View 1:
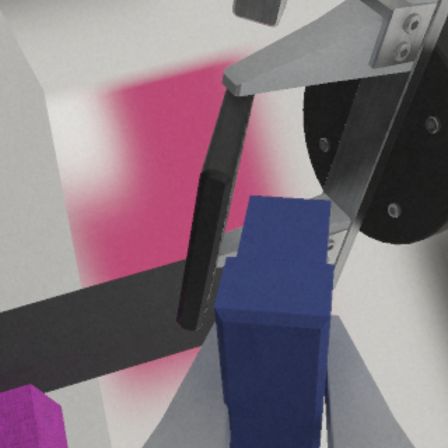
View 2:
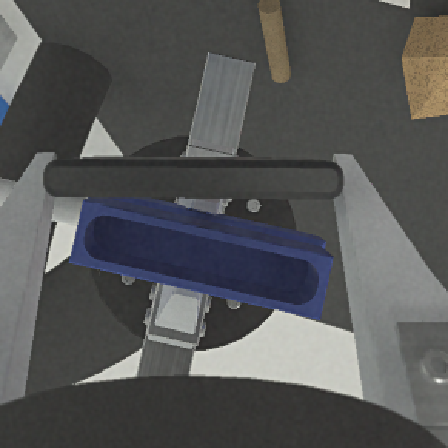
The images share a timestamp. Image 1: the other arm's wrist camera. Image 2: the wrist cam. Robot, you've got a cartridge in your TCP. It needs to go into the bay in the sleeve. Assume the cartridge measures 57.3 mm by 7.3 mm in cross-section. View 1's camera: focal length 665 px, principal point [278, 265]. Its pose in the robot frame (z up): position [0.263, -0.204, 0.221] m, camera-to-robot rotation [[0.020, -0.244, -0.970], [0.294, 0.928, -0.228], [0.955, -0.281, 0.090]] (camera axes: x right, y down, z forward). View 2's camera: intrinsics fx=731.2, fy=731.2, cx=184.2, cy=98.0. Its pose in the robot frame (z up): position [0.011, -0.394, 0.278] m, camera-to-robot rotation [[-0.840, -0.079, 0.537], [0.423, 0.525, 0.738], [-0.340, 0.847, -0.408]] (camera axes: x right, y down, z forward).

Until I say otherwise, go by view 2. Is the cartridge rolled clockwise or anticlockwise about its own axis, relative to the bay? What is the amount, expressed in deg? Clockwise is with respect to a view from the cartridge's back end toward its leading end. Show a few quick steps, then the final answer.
Across its leading end, its midline runs from [92, 170] to [306, 172]
Matched to the bay, that would run from [94, 148] to [304, 195]
So it's rolled about 12° anticlockwise
Answer: 12° anticlockwise
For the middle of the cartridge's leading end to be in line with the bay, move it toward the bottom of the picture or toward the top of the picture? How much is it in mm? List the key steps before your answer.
Leading end at [198, 171], bay at [200, 259]
Gap along the axis ≈ 6.4 mm
Pushed straight in, it lands at [198, 170]
Its miss has a component of 89.3 px toward the top of the picture
Scale that way ≈ 3.88 px/mm
Offset = 89.3 / 3.88 = 23.0 mm
Answer: 23.0 mm down
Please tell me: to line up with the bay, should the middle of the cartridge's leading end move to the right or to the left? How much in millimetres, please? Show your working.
Leading end at [198, 171], bay at [200, 259]
Gap along the axis ≈ 6.4 mm
Pushed straight in, it lands at [198, 170]
Its miss has a component of 2.3 px to the left
Scale that way ≈ 3.85 px/mm
Offset = 2.3 / 3.85 = 0.6 mm
Answer: 0.6 mm right
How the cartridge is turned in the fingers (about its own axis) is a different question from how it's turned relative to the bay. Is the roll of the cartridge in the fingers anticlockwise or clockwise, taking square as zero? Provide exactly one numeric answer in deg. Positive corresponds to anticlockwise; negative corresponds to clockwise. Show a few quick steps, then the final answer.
Across its leading end, its midline runs from [92, 170] to [306, 172]
Square in the fingers, that would run from [92, 170] to [306, 172]
So it's rolled about 0°
Answer: 0
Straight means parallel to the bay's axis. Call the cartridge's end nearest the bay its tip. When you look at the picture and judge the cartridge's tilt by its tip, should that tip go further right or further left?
The tip should go further left.
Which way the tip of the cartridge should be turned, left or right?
It should be turned to the left.
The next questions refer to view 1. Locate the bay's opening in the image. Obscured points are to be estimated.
[288, 306]
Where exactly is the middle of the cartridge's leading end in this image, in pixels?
[200, 263]
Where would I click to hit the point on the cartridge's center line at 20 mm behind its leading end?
[214, 209]
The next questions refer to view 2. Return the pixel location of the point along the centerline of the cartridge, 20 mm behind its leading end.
[196, 174]
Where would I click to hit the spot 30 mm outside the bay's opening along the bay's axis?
[202, 281]
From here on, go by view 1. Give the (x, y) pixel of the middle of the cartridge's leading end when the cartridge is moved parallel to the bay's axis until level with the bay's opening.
[194, 282]
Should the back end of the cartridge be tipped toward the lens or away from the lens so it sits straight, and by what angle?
Away from the lens, 2°
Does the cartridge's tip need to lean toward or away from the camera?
It needs to lean toward the camera.
